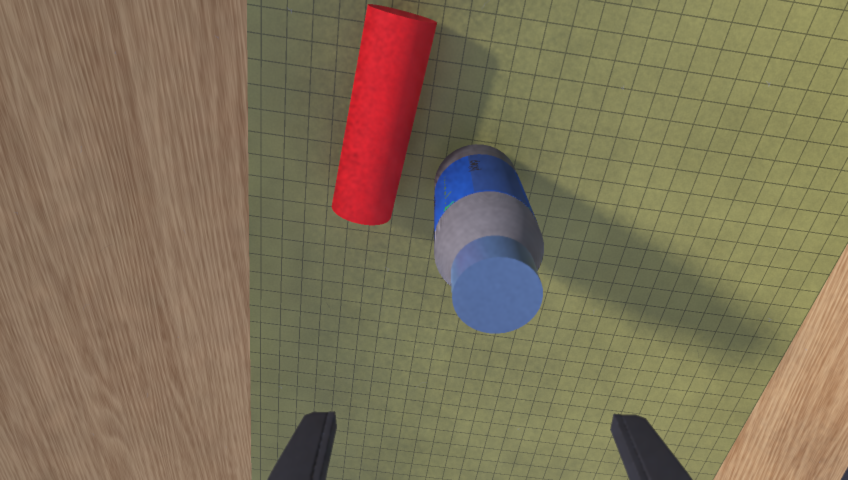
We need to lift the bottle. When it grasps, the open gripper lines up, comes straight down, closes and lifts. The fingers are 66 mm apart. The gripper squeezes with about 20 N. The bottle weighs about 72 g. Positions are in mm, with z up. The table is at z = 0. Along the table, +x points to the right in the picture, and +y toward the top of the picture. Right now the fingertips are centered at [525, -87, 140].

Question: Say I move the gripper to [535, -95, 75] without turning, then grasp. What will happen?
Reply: It slips out as the fingers close.
